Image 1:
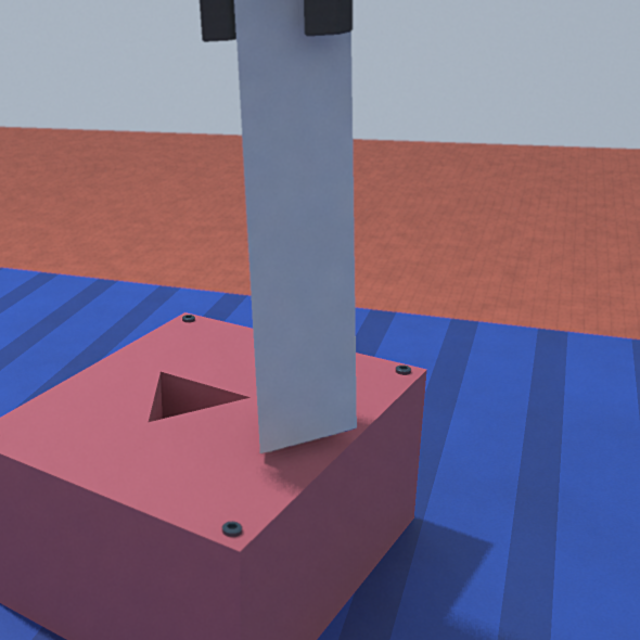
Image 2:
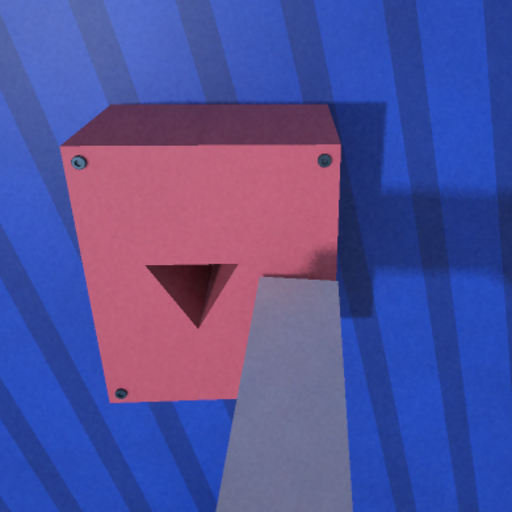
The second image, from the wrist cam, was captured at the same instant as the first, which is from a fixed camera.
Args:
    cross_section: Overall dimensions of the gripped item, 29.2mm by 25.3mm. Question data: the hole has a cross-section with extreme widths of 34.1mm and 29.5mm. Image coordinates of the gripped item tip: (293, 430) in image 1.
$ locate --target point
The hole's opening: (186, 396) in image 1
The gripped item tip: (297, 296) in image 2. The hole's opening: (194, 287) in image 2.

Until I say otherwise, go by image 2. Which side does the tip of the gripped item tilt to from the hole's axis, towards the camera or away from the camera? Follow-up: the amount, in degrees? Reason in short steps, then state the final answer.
If it were straight, the gripped item would be seen about 35° from end-on
It's seen about 35° from end-on
Its tail end leans 35 - 35 = 0°
So: 0°
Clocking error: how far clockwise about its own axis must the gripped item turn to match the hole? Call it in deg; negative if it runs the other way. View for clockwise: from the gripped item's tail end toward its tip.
-3
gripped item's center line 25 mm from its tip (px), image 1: (290, 346)
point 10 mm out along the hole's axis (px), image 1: (185, 366)
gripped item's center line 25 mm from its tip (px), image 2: (295, 339)
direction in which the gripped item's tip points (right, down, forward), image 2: [0.00, -0.41, 0.91]
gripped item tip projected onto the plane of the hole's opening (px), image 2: (297, 293)
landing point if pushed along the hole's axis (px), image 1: (293, 436)
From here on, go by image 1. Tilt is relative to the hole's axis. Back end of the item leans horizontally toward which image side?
Left
